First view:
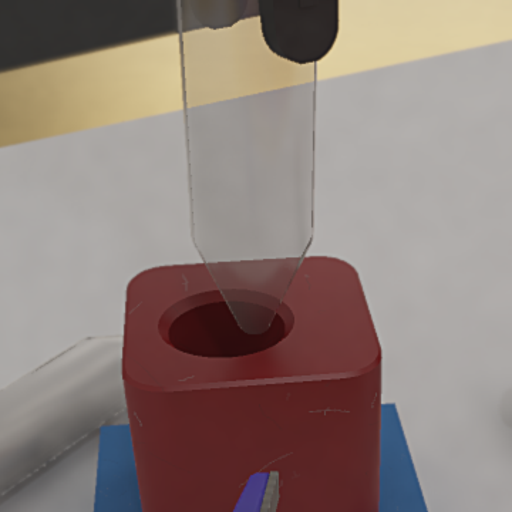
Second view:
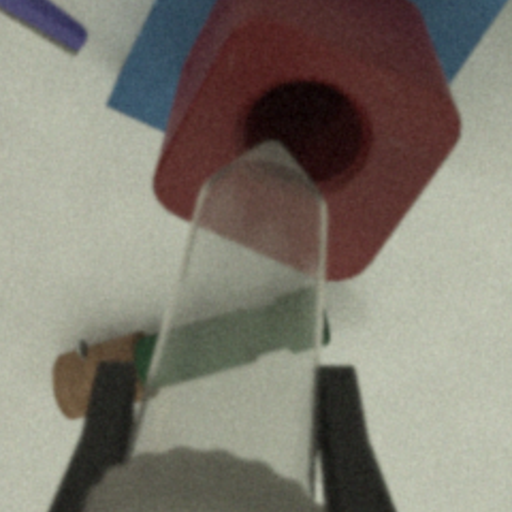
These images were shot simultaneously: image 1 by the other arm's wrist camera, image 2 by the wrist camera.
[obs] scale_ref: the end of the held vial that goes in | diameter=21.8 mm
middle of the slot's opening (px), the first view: (226, 321)
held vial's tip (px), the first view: (254, 326)
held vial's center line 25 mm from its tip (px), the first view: (252, 205)
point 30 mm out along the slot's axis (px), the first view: (214, 173)
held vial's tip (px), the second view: (271, 153)
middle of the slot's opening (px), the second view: (303, 138)
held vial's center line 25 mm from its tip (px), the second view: (258, 236)
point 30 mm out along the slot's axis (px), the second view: (306, 238)
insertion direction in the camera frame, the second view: [0.06, -0.41, 0.91]
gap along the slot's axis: 1.0 mm
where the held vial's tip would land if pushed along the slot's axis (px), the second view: (271, 150)
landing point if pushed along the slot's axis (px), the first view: (254, 330)

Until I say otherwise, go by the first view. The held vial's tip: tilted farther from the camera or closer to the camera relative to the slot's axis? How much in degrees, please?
3° farther

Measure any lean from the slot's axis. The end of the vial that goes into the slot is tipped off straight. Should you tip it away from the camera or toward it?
toward

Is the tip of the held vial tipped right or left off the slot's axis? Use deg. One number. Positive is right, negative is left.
-2

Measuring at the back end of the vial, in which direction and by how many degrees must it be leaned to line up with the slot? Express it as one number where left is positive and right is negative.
+2°

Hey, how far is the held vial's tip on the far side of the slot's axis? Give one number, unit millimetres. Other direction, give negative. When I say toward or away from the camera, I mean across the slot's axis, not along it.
-3.9

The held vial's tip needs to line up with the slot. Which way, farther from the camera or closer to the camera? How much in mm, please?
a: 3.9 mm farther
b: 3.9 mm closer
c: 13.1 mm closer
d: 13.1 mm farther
a

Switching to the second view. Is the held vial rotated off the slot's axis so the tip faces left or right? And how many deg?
4° right

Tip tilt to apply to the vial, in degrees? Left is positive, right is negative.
+4°

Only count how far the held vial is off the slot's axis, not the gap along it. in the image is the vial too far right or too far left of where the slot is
too far left

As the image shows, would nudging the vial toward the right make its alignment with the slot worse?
No
